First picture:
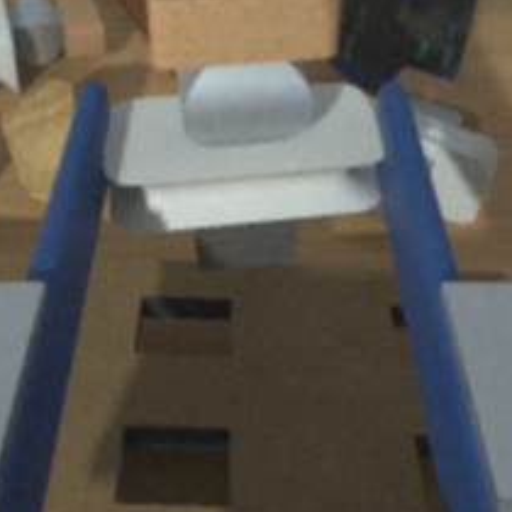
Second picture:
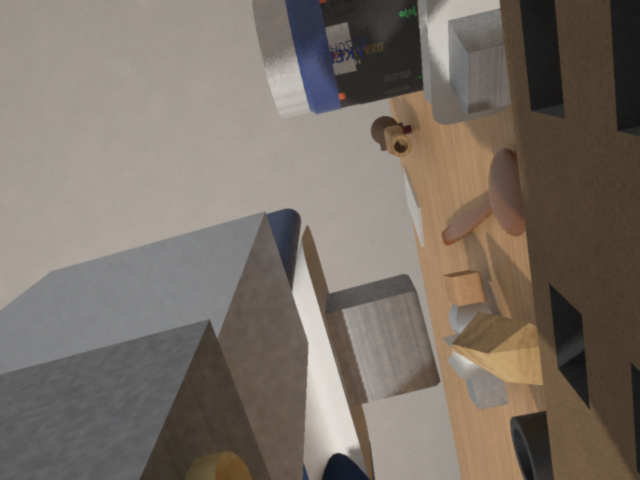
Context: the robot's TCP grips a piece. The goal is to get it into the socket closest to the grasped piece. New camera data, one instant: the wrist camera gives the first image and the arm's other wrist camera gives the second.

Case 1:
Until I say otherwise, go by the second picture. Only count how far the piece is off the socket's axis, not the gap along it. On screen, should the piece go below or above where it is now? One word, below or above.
below
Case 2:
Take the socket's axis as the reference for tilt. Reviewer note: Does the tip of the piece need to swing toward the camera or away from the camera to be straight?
The tip needs to swing 2° away from the camera.
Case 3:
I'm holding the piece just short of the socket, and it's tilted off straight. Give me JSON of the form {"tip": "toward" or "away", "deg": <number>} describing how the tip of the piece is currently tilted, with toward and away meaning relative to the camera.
{"tip": "toward", "deg": 2}
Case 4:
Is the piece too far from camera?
No
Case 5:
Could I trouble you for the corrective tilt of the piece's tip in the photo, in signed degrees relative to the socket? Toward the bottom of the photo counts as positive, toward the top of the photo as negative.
+3°
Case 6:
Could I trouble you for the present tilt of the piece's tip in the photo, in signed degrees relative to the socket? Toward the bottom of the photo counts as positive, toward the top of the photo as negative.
-3°
